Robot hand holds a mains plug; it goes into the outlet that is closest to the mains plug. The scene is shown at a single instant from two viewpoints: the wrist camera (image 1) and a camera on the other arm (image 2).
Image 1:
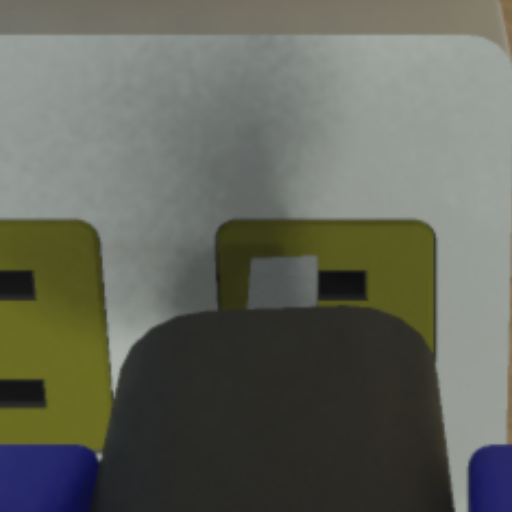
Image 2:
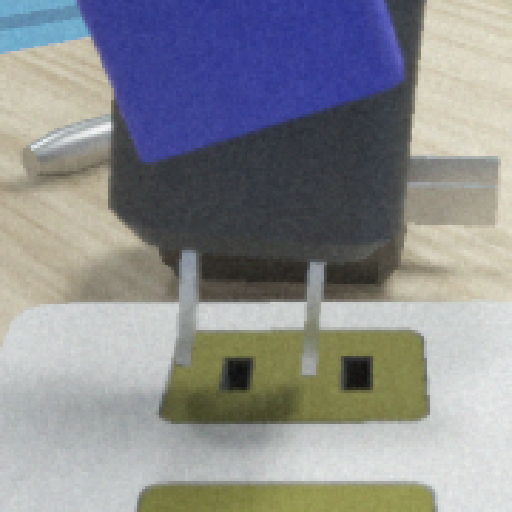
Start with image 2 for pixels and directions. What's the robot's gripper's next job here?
Swing the mains plug's back end 5.8° to the left and 3.6° nearer to the camera, pivoting on its tip. Shift the mains plug 5.1 mm to the right and 3.4 mm further from the camera. Then guide it straight in.
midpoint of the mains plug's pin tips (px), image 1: (287, 315)
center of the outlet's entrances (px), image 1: (327, 340)
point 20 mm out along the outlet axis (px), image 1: (312, 469)
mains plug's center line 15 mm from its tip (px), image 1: (283, 422)
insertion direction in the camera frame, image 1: [0.00, -0.30, 0.96]
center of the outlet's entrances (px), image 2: (296, 373)
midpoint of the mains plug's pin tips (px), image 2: (247, 361)
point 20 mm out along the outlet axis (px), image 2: (292, 196)
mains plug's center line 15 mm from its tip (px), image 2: (257, 223)
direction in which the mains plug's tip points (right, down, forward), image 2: [-0.08, 0.93, 0.35]
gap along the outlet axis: 3.3 mm
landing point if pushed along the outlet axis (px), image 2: (248, 389)
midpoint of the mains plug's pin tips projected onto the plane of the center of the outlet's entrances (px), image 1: (290, 297)
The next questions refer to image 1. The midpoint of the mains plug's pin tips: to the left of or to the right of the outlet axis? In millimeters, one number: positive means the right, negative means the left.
-4.4
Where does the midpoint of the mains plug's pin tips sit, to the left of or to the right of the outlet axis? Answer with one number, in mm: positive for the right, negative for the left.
-4.4
